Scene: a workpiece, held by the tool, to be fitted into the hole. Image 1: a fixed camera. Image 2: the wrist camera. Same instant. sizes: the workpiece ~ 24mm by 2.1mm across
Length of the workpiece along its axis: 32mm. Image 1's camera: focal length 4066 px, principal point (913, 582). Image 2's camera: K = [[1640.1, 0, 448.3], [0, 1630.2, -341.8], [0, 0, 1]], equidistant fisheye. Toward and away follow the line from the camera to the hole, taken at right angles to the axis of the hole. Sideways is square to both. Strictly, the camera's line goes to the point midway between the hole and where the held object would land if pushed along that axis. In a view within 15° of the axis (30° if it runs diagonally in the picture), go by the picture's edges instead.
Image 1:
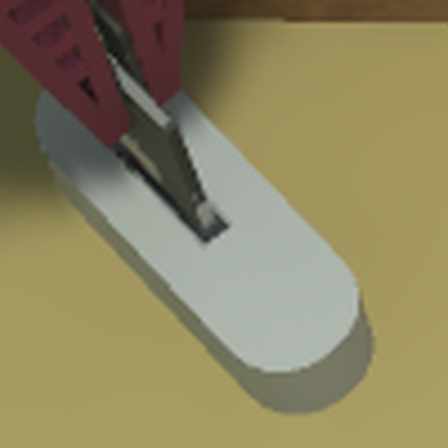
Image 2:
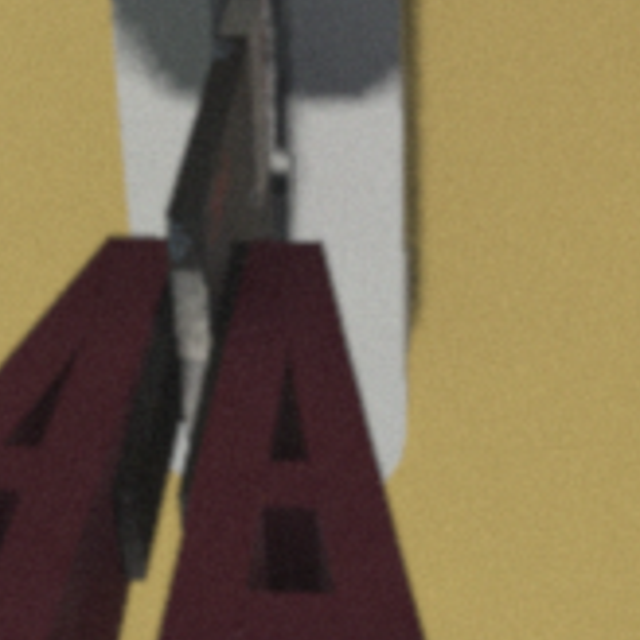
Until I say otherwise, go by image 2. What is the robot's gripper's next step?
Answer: It's lined up and straight, so push it straight in.
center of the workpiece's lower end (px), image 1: (159, 173)
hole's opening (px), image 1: (159, 173)
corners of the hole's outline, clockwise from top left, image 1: (92, 123), (115, 105), (228, 224), (204, 243)
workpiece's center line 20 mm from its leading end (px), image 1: (134, 112)
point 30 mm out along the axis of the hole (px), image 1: (121, 80)
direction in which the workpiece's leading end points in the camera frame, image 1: [0.01, 0.34, 0.94]
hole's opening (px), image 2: (255, 130)
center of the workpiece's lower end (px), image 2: (255, 131)
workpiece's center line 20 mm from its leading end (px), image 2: (222, 276)
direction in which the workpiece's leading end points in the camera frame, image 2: [0.00, -0.21, 0.98]
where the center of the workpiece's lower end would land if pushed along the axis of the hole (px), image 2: (255, 130)
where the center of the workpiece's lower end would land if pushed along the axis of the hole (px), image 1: (159, 173)
